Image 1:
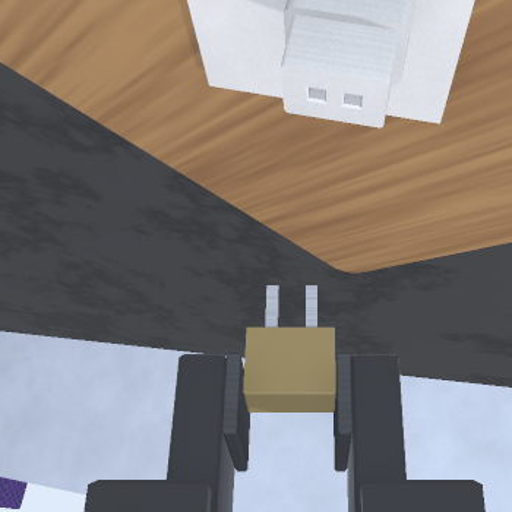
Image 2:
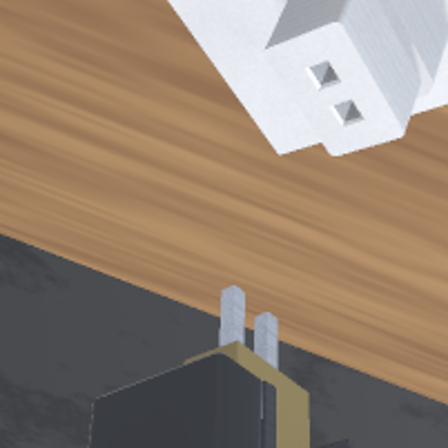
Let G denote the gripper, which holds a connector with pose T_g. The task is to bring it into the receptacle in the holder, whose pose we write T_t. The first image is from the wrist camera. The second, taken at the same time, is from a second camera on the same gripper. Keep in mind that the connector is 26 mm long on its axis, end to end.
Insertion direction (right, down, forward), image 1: [0.20, -0.96, 0.20]
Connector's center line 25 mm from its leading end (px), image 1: (290, 397)
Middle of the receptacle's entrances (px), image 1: (333, 98)
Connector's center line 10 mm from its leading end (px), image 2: (248, 364)
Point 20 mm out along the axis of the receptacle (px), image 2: (301, 180)
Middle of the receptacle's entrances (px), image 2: (335, 94)
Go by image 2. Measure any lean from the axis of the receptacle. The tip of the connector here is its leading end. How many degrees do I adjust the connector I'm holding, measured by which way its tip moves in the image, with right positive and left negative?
17°
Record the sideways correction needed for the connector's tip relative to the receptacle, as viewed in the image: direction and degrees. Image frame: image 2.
Right, 17°
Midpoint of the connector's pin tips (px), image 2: (250, 305)
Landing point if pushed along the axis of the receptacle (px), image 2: (334, 94)
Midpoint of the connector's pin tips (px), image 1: (292, 288)
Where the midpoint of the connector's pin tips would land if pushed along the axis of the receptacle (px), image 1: (333, 98)
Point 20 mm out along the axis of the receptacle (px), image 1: (316, 178)
